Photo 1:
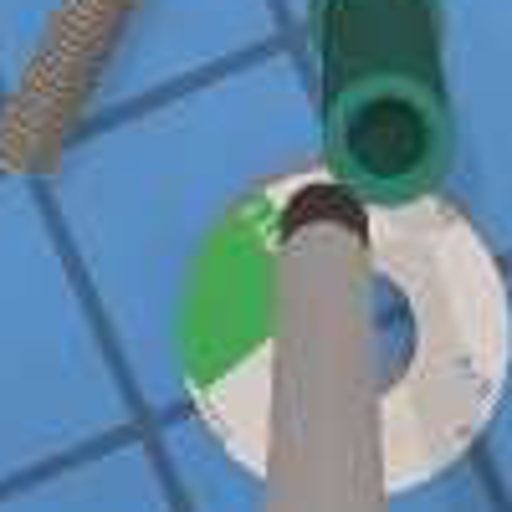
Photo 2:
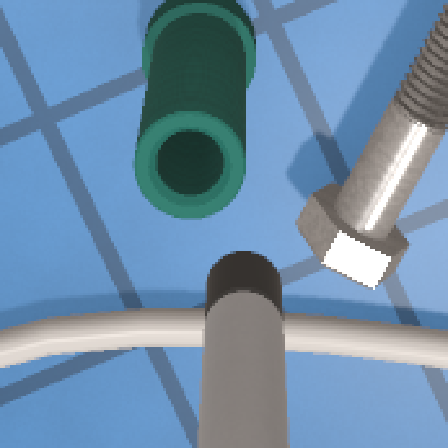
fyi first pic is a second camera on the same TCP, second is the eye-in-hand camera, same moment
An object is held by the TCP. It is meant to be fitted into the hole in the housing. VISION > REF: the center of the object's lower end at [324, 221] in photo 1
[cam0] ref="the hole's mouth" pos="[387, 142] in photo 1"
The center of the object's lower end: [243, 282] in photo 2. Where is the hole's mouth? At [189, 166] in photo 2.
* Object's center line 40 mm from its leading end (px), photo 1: [325, 435]
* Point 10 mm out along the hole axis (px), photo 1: [391, 176]
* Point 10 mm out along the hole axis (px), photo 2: [186, 198]
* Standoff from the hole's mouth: 28 mm
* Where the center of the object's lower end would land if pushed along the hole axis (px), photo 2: [244, 183]
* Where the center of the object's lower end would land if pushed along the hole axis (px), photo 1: [324, 121]
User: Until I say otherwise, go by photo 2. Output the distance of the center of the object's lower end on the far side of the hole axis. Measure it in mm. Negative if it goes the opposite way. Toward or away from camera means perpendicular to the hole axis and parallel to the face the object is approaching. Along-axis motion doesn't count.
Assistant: 2
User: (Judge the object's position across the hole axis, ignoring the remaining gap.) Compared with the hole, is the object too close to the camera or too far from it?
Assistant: Too far
